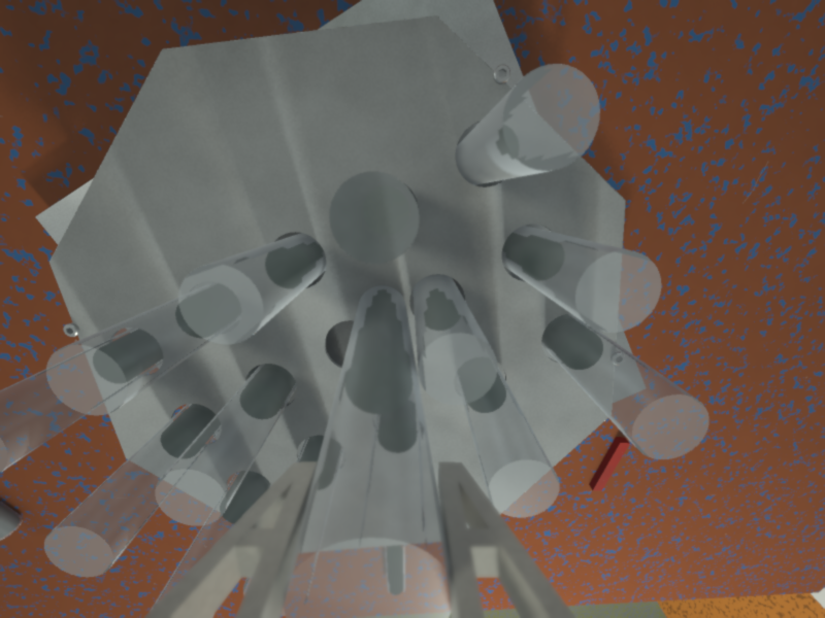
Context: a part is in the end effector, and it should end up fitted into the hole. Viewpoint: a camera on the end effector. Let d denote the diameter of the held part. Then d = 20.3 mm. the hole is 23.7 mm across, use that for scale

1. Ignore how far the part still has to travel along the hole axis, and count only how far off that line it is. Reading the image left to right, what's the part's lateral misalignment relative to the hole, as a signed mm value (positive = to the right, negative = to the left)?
+8.0 mm
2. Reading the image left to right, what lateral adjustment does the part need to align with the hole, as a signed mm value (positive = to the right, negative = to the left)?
-8.0 mm
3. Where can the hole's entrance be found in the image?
[351, 345]
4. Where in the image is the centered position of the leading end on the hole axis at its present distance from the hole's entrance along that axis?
[350, 346]
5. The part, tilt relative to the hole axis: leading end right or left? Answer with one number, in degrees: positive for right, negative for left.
-3
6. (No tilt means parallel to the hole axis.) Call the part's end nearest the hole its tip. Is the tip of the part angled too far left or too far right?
Too far left
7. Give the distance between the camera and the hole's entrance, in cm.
16.3 cm
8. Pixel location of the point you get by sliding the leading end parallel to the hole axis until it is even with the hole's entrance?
[382, 307]
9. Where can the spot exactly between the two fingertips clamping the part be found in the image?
[378, 473]
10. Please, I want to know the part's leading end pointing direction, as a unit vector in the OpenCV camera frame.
[-0.05, -0.30, 0.95]
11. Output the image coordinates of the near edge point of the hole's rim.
[358, 321]
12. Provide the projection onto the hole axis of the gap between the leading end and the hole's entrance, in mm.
0.6
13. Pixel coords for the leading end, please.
[382, 308]
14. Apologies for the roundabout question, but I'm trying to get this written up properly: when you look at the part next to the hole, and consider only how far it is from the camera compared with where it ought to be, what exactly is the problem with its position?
It's too close to the camera
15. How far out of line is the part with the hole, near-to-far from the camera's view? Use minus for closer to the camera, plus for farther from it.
-21.1 mm
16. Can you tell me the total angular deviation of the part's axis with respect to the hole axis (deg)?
3
